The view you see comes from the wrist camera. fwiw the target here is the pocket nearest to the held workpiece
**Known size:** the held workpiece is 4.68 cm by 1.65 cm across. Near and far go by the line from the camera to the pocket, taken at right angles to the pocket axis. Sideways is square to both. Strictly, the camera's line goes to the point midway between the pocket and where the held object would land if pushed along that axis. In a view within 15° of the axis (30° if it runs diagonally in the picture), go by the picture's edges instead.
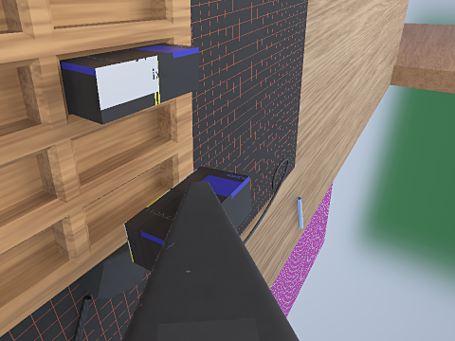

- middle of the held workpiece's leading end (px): x=170, y=208
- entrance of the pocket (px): x=139, y=198
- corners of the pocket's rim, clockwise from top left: x=87, y=209, x=175, y=158, x=176, y=190, x=94, y=248
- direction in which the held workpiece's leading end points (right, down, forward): [-0.81, -0.09, 0.58]
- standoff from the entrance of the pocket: 13.6 mm
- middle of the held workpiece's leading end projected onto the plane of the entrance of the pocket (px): x=146, y=197

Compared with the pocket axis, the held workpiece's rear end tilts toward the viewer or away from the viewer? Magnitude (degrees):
toward, 4°

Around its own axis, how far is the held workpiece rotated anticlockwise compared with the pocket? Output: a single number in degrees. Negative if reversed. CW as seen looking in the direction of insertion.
1

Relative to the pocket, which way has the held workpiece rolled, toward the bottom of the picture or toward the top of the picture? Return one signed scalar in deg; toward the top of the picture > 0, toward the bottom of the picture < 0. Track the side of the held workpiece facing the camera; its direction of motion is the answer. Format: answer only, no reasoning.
-1

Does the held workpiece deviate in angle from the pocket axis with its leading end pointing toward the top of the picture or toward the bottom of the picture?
down

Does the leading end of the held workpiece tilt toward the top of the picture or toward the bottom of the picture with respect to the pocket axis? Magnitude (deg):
down, 6°

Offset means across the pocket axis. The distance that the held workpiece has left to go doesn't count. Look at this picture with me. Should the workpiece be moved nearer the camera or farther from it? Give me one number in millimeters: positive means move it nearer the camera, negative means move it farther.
+4.2 mm

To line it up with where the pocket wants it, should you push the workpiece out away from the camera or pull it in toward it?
Pull in
